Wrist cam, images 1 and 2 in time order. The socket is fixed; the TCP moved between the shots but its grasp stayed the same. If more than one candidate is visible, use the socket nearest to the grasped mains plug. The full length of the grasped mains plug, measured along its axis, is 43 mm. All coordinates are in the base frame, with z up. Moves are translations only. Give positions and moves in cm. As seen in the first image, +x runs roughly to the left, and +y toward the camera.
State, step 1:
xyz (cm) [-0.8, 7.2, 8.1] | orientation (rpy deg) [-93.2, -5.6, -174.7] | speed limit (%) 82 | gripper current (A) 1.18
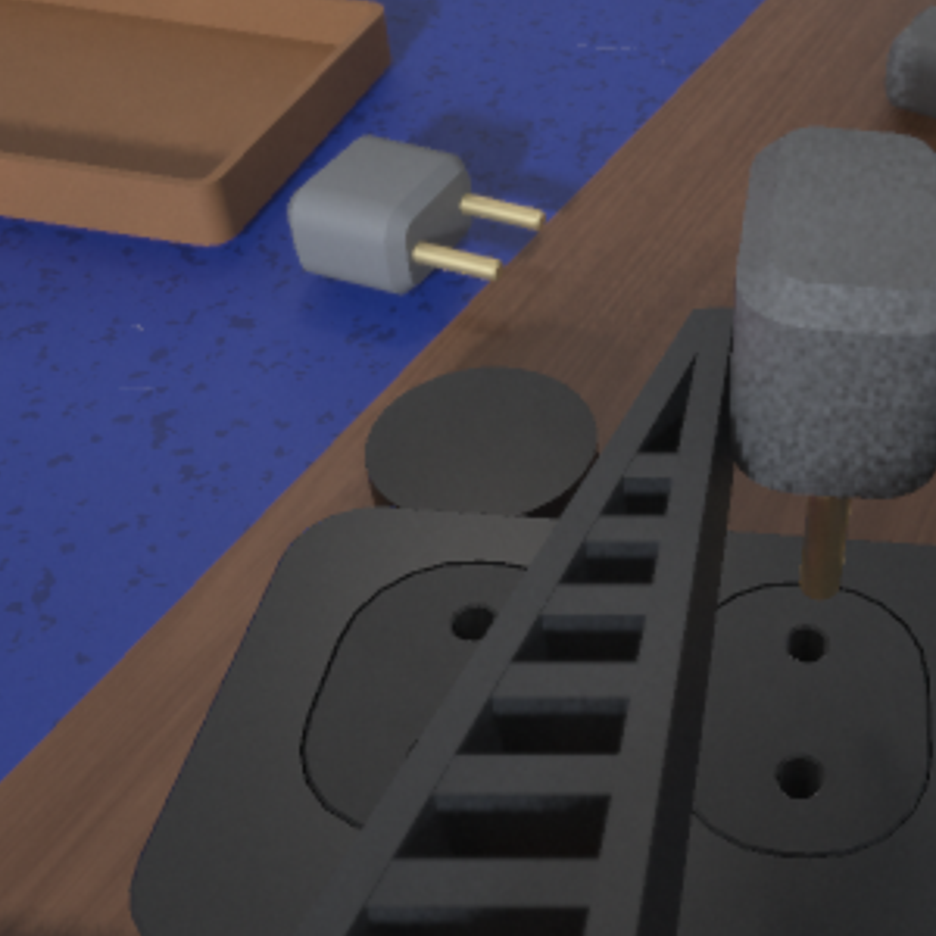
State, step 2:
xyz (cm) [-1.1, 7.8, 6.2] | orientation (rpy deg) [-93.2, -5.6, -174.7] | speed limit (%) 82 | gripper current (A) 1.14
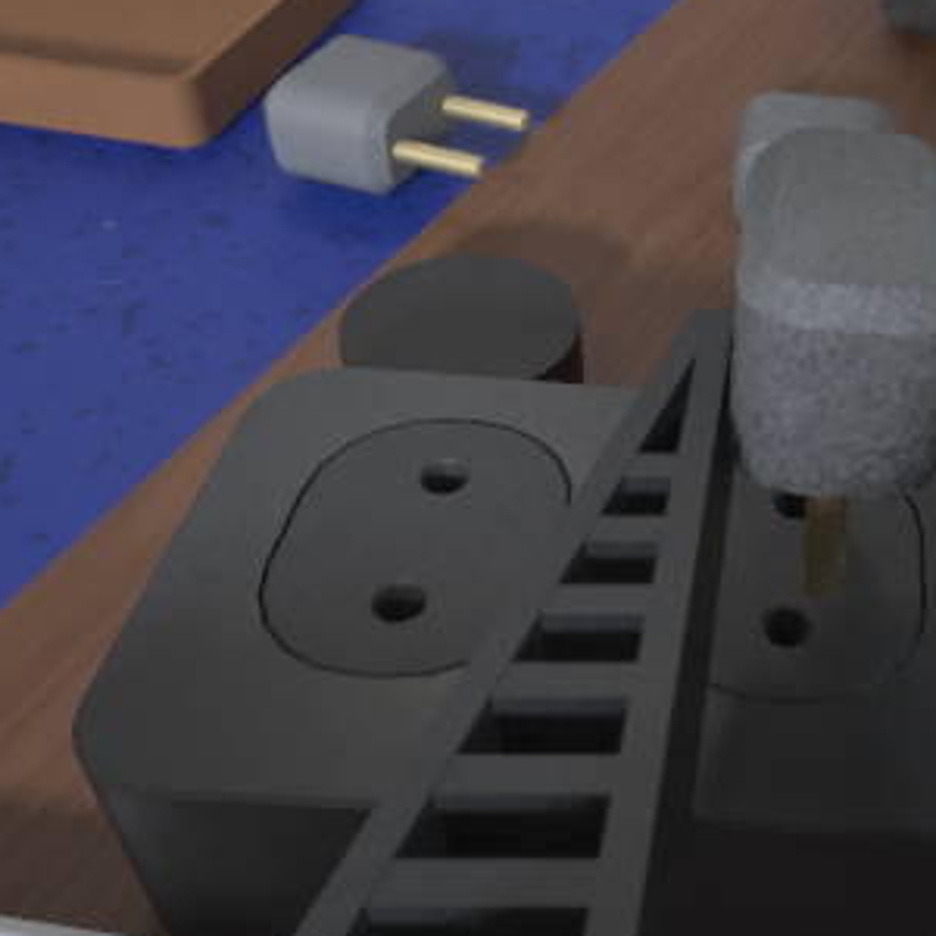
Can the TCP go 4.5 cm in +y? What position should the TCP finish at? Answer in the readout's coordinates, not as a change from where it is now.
[-1.1, 12.3, 6.2]

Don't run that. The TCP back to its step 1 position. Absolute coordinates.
[-0.8, 7.2, 8.1]
